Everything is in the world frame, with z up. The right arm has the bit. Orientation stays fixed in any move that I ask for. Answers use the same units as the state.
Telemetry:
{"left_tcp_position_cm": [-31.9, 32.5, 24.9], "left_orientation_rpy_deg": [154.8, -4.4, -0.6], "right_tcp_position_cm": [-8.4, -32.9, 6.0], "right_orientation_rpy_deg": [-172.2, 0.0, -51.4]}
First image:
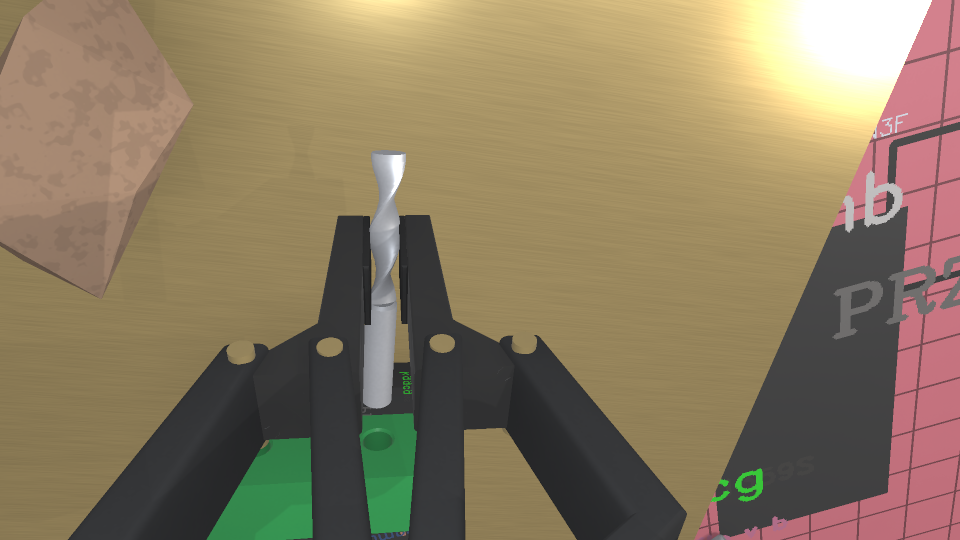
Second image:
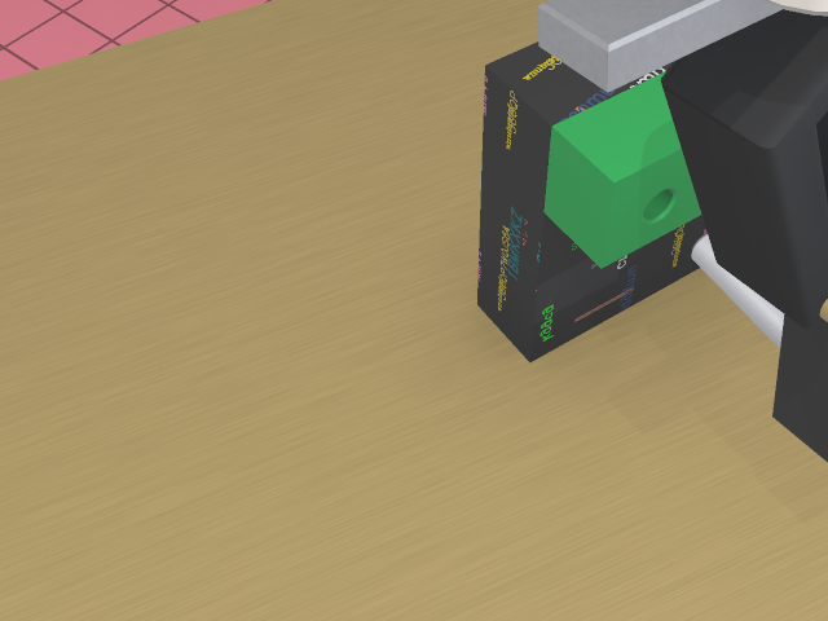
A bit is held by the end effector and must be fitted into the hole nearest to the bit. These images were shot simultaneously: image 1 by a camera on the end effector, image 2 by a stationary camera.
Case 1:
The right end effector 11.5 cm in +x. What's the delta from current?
[11.5, 0.0, 0.0]
